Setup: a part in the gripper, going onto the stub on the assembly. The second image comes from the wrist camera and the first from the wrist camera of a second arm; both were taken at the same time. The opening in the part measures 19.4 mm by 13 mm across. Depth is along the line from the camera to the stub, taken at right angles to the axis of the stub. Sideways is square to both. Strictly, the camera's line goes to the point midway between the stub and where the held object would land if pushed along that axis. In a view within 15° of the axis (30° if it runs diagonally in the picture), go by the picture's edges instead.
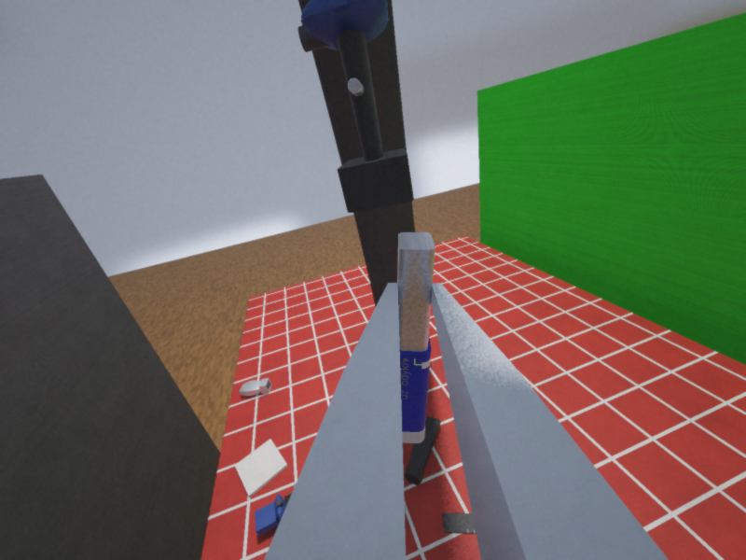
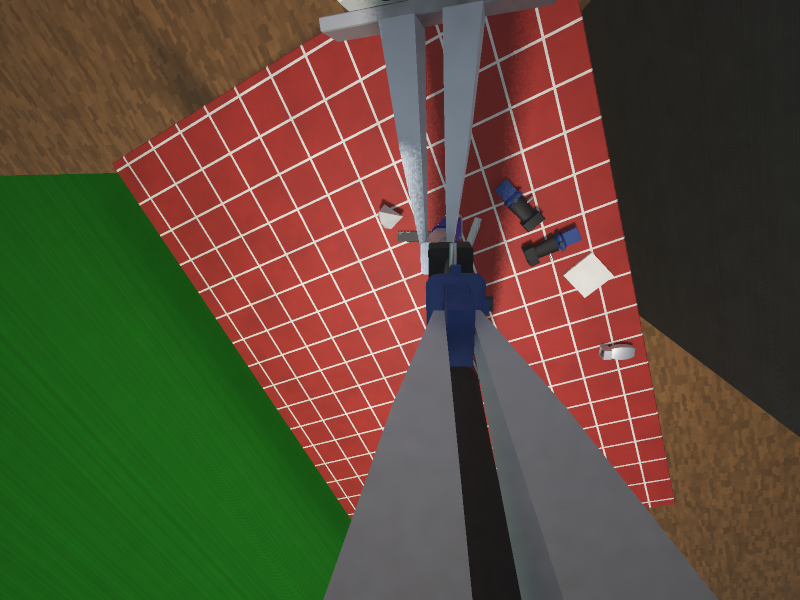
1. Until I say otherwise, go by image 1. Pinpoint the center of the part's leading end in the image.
[381, 197]

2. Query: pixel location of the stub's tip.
[415, 240]

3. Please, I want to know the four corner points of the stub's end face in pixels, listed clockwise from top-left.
[398, 232], [430, 232], [436, 249], [398, 249]

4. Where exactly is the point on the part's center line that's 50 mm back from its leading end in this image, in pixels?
[347, 16]

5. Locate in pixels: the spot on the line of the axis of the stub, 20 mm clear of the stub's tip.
[417, 183]

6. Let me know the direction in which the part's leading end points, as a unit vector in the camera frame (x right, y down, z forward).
[0.20, 0.88, 0.44]

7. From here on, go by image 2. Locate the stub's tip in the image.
[431, 258]

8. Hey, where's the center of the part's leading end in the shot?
[449, 267]

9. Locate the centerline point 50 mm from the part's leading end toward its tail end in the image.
[455, 306]

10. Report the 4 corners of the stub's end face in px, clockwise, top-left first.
[420, 242], [442, 242], [442, 275], [421, 274]

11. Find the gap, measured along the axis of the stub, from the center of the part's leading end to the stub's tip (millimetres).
15 mm

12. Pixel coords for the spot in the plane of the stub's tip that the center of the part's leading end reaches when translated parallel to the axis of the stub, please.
[452, 259]

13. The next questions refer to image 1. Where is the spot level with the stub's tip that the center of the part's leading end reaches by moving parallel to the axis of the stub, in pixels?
[382, 240]

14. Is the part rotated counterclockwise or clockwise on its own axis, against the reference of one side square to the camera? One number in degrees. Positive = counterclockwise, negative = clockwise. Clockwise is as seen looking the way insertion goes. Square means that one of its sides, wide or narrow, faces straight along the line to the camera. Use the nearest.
-4

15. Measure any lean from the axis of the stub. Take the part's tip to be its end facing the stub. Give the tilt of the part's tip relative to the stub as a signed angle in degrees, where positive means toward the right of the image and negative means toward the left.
+10°

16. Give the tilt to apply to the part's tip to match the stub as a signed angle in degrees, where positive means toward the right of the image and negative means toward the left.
-10°

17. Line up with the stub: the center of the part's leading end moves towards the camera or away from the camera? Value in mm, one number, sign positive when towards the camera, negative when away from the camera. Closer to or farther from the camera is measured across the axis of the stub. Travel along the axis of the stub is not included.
0

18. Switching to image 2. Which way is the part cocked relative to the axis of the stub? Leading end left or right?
left

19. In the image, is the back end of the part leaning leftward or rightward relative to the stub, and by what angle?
Rightward, 9°
